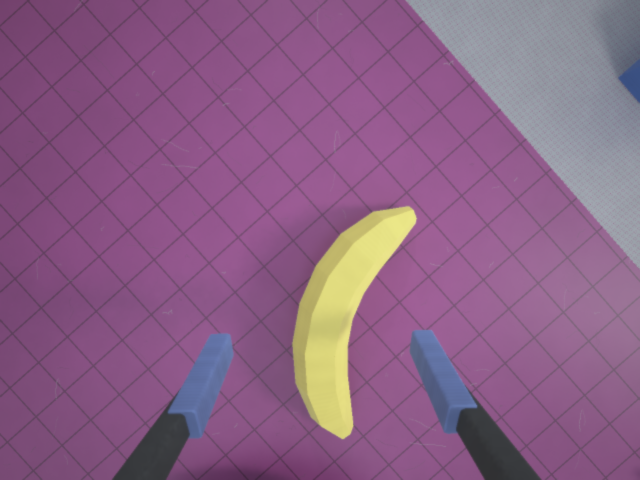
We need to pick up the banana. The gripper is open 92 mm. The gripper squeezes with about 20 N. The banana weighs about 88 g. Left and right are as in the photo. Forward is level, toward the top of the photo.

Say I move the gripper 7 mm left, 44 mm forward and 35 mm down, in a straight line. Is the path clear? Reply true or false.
false
